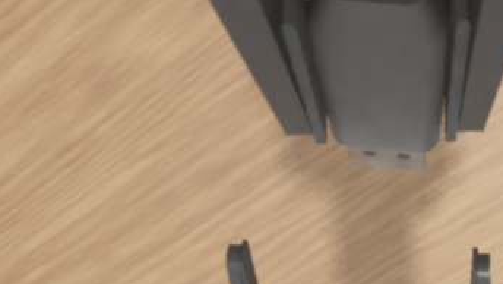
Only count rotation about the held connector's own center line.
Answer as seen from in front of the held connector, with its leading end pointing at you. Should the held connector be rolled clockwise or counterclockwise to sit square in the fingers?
clockwise
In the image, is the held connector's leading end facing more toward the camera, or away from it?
away
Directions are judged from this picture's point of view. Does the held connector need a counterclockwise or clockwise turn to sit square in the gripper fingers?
counterclockwise
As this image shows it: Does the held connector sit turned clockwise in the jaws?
yes
